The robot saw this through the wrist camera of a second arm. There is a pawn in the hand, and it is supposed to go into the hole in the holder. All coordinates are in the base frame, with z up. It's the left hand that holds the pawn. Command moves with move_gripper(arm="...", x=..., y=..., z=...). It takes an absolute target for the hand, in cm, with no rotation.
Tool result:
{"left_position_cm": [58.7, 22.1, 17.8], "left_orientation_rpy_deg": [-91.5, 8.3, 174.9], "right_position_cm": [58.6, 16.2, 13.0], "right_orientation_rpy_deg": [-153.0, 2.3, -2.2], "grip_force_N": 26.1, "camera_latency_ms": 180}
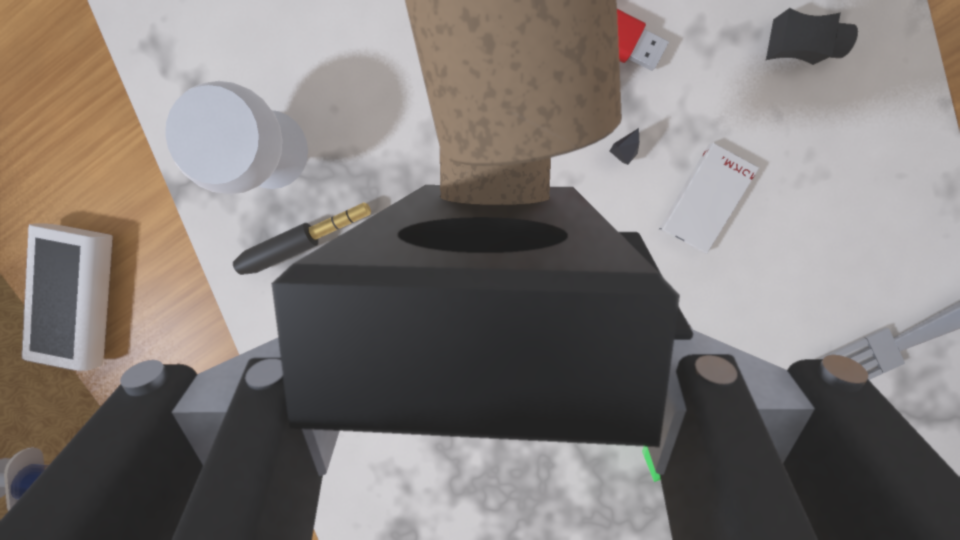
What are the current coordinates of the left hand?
[58.7, 22.1, 17.8]

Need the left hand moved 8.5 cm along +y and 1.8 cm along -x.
move_gripper(arm="left", x=56.9, y=30.6, z=17.8)
